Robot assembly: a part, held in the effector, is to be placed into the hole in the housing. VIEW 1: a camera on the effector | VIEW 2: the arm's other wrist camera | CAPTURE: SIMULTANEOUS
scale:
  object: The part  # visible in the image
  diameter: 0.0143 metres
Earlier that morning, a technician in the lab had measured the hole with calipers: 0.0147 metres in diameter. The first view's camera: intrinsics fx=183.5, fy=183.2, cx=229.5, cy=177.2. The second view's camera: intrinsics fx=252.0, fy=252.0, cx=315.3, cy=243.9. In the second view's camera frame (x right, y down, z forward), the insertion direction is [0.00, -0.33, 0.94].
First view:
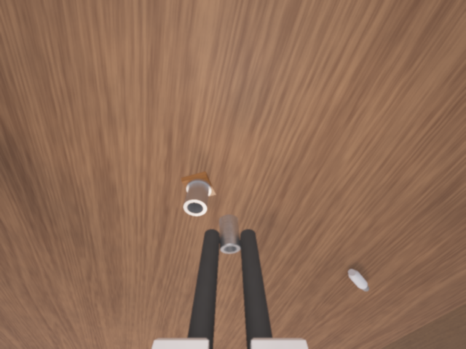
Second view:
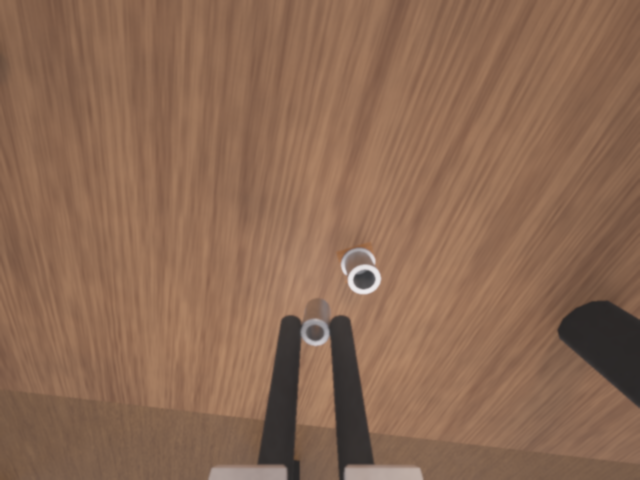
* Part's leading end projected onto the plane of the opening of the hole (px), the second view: x=317, y=291
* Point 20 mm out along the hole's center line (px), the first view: x=191, y=226
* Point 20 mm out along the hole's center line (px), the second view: x=370, y=296

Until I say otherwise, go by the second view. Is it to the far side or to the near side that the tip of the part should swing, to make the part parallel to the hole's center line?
Near side
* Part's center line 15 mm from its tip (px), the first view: x=229, y=238
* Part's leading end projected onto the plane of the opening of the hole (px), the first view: x=228, y=201

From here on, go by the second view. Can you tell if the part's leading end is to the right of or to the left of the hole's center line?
Left

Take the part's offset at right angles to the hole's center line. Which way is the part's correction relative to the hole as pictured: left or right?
Right
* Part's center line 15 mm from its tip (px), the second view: x=316, y=323

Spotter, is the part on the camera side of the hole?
No

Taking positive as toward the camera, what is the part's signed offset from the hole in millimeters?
-2 mm
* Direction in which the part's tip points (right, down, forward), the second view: [0.06, -0.23, 0.97]
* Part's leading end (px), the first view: x=228, y=220
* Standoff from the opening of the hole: 20 mm
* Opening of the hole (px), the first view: x=195, y=208
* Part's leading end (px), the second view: x=317, y=309
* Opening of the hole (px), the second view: x=364, y=279

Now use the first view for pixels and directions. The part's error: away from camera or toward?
Toward the camera.
